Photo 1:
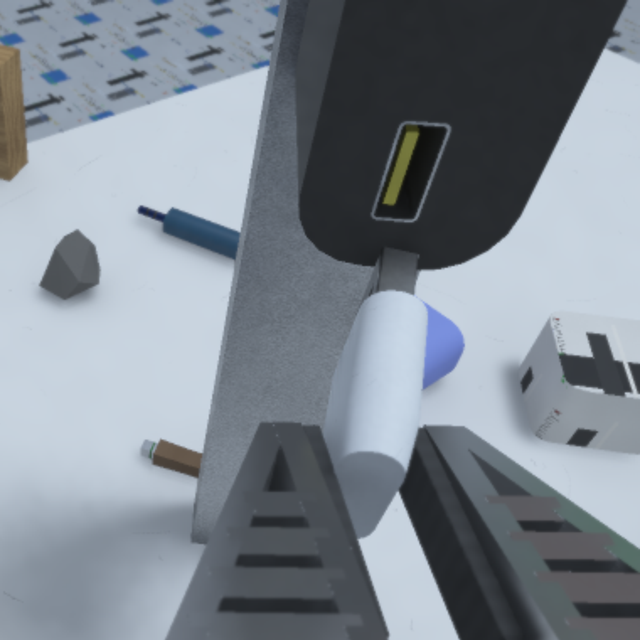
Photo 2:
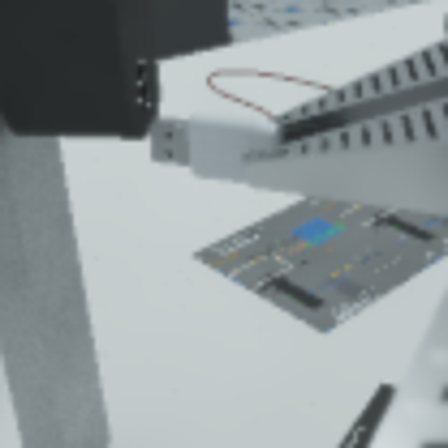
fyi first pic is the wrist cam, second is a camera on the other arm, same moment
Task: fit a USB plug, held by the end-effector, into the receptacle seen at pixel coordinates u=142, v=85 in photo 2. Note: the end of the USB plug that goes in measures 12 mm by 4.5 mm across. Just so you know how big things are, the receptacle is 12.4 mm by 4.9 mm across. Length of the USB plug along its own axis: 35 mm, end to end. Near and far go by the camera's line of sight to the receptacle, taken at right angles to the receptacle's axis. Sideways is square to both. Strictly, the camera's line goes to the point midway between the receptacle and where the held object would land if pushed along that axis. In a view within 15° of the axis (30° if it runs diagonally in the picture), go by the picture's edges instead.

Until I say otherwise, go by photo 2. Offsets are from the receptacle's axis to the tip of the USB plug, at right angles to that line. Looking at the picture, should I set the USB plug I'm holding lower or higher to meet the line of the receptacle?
higher
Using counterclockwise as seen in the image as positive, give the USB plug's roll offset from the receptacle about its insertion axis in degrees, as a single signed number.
-2
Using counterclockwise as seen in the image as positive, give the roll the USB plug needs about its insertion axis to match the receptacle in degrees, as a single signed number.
2
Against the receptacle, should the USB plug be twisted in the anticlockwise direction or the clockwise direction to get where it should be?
anticlockwise
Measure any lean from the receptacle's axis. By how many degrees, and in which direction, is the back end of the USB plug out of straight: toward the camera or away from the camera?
9°, toward the camera
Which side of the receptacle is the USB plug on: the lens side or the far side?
the far side
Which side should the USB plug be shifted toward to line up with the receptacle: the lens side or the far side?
the lens side
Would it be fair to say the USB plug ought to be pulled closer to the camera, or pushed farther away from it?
pulled
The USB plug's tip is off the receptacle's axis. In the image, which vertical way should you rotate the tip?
Down
